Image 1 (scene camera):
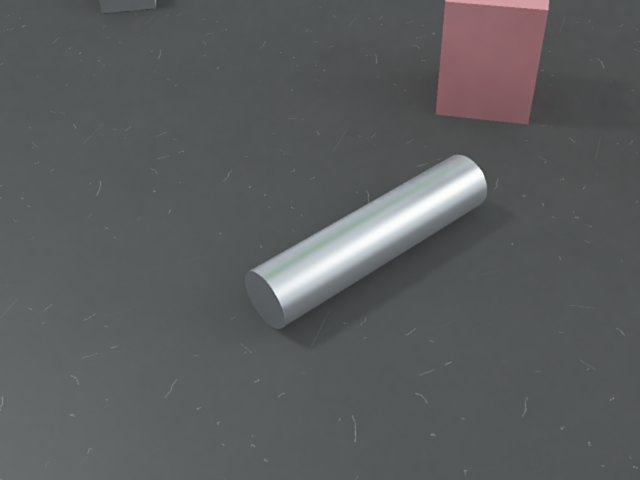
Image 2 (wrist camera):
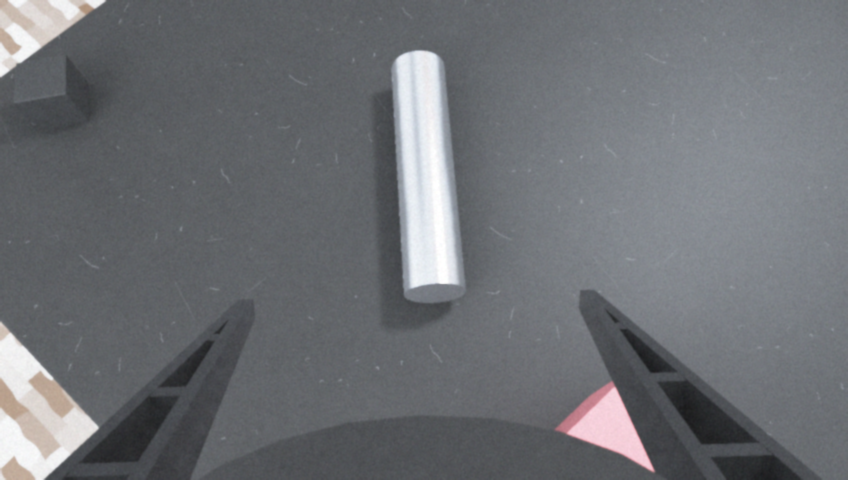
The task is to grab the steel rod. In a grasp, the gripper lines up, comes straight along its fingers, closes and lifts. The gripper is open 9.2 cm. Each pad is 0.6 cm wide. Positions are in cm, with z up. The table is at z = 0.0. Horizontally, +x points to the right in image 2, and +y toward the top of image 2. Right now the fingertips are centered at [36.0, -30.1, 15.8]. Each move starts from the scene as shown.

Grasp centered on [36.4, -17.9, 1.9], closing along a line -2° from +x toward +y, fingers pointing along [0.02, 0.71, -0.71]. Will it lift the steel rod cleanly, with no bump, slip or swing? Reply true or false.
true

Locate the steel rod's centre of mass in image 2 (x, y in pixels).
[425, 172]

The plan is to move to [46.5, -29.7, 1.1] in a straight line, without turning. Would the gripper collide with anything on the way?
Yes

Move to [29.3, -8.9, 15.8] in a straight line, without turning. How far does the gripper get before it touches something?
All the way

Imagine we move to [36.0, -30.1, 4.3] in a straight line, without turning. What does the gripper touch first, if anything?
The box
